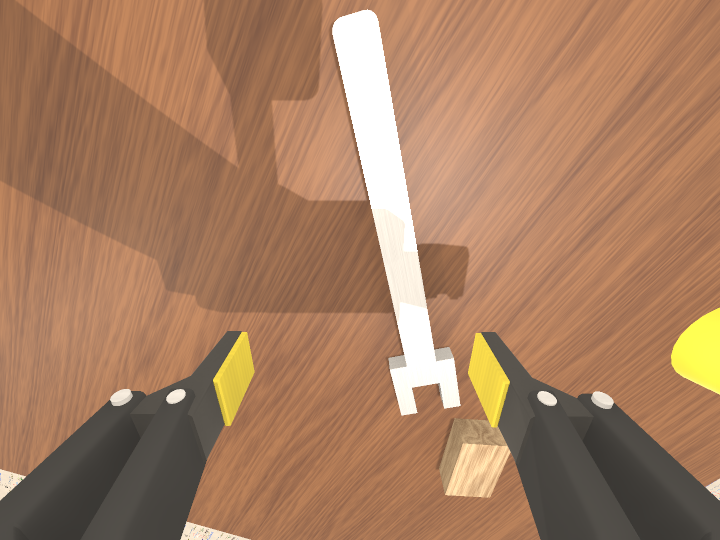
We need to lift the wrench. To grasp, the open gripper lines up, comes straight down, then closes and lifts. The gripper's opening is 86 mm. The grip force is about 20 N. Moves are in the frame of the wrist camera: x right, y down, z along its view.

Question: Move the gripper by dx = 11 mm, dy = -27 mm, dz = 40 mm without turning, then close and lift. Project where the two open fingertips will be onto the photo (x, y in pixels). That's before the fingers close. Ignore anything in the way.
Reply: (300, 280) and (464, 281)

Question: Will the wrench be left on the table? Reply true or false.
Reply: false

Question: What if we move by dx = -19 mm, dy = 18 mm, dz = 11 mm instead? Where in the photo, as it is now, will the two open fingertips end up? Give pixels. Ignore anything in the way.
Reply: (215, 387) and (416, 388)

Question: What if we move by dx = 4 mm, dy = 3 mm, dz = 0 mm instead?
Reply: (261, 359) and (481, 360)

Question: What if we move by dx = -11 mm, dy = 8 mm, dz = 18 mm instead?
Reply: (242, 357) and (432, 358)
